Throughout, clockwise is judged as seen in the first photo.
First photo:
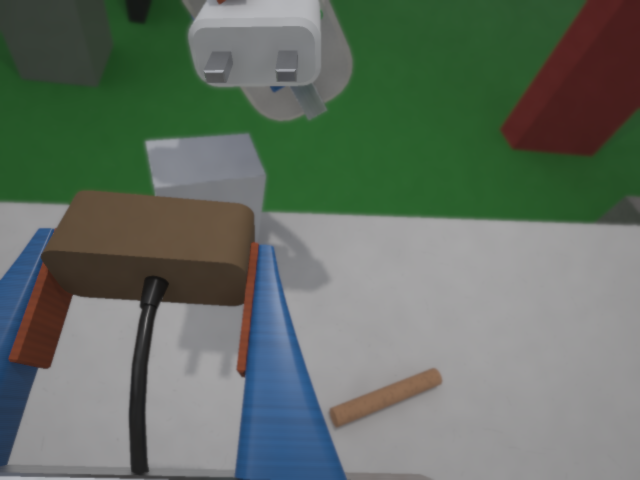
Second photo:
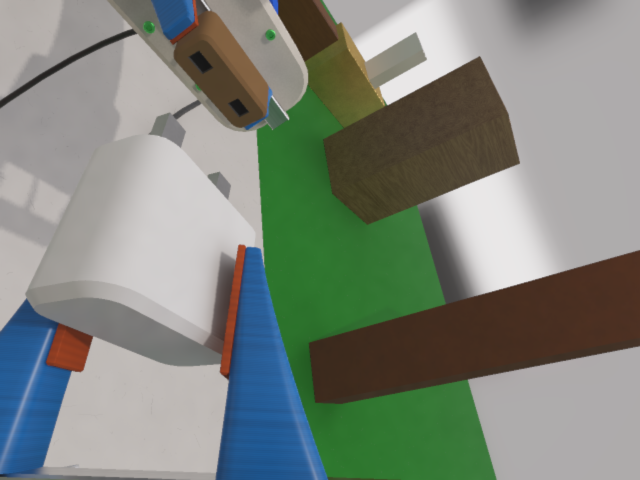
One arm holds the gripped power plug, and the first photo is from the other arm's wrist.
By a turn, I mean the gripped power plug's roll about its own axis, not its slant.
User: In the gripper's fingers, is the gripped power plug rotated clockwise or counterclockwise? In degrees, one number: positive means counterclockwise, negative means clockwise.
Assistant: -26

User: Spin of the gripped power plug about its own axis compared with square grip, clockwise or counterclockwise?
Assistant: Clockwise
